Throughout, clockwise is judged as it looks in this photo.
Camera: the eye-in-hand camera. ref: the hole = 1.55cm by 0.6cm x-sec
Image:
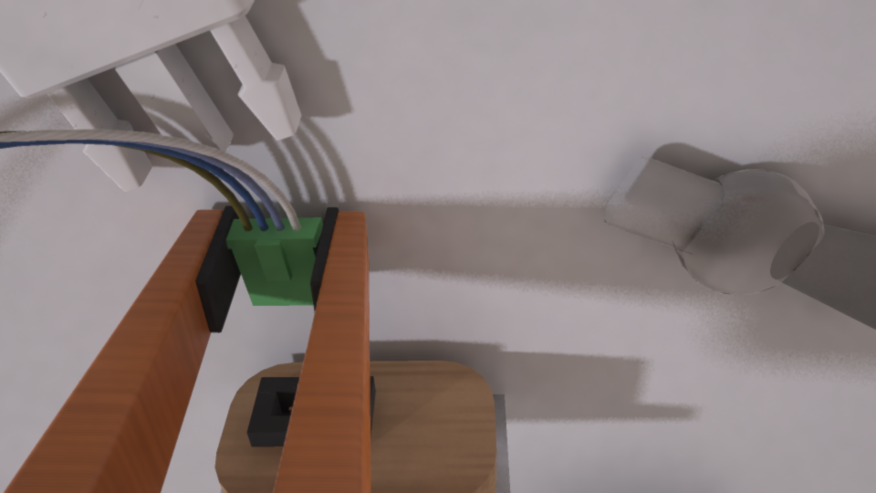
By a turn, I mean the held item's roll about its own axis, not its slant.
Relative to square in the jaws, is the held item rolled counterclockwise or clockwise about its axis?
clockwise
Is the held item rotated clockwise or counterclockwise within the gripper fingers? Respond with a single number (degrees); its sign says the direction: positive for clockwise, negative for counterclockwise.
5
